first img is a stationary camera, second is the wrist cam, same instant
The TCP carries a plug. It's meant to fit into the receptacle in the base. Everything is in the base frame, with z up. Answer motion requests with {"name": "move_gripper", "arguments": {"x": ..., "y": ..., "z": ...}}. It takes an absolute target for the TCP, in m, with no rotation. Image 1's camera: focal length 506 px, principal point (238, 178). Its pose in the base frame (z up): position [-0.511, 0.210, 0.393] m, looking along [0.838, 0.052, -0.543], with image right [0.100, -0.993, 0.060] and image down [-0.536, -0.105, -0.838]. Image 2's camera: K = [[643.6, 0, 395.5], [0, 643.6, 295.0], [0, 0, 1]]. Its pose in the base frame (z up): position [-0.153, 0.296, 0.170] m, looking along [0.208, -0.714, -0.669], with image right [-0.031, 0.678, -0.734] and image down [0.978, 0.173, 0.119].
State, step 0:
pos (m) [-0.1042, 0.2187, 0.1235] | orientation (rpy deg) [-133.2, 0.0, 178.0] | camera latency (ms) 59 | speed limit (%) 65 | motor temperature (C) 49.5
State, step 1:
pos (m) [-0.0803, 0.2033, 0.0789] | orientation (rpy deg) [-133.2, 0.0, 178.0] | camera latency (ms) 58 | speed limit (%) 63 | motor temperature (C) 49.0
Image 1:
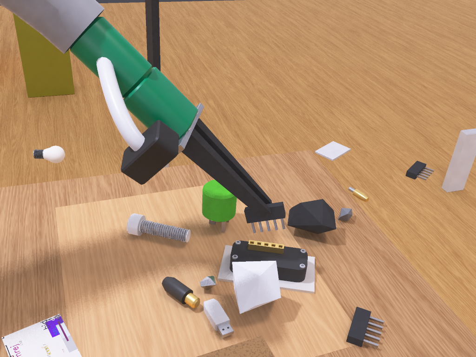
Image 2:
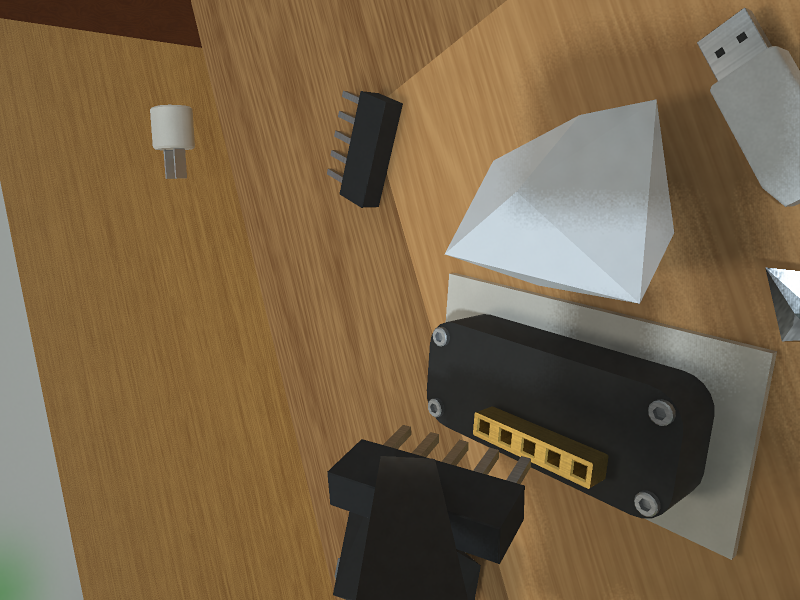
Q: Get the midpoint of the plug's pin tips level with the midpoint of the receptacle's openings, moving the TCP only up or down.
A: {"name": "move_gripper", "arguments": {"x": -0.0803, "y": 0.2033, "z": 0.0530}}
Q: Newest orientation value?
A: [-133.2, 0.0, 178.0]
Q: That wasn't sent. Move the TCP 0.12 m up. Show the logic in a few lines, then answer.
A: Now at [-0.0803, 0.2033, 0.0789]
Move by [0.0000, 0.0000, 0.1200]
x: -0.0803 + 0.0000 = -0.0803
y: 0.2033 + 0.0000 = 0.2033
z: 0.0789 + 0.1200 = 0.1989
=> {"name": "move_gripper", "arguments": {"x": -0.0803, "y": 0.2033, "z": 0.1989}}
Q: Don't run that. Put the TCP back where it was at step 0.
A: {"name": "move_gripper", "arguments": {"x": -0.1042, "y": 0.2187, "z": 0.1235}}
